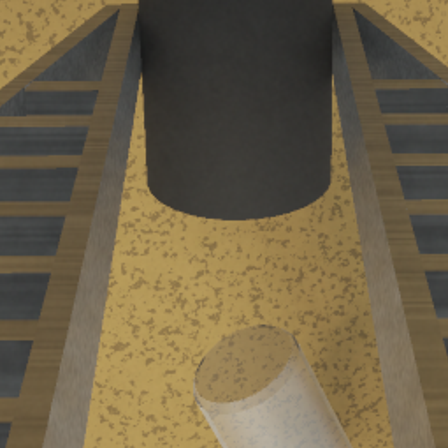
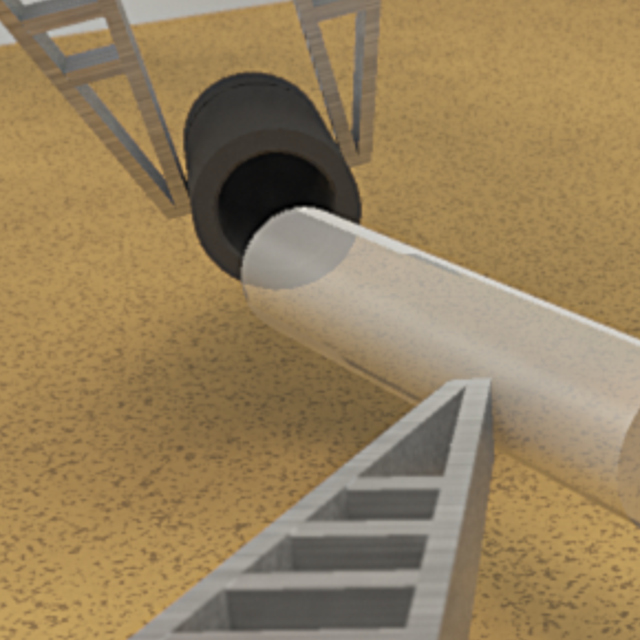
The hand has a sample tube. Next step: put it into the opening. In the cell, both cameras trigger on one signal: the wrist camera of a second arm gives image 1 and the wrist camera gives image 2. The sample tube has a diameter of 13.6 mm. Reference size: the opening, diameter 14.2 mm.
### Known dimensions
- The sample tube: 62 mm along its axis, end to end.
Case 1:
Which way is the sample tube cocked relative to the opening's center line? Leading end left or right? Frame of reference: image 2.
Left
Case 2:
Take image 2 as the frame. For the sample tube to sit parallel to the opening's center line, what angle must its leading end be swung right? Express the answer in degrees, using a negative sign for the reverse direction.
23
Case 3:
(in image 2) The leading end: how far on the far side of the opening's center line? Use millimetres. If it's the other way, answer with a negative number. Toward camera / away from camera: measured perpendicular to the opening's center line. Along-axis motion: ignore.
0
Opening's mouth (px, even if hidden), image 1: (239, 176)
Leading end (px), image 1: (242, 362)
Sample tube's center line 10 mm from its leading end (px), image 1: (276, 424)
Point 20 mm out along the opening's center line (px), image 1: (242, 334)
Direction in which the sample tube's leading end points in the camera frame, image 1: [-0.40, -0.84, -0.37]
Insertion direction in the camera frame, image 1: [-0.02, -0.95, -0.32]
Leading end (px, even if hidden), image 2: (295, 268)
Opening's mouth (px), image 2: (278, 210)
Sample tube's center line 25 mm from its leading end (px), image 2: (423, 329)
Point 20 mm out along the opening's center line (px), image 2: (293, 257)
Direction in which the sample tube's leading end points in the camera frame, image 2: [-0.65, -0.29, 0.70]
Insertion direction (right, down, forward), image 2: [-0.30, -0.36, 0.88]
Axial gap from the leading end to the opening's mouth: 24 mm
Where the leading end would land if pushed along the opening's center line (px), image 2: (277, 211)
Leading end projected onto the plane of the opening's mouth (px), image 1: (238, 176)
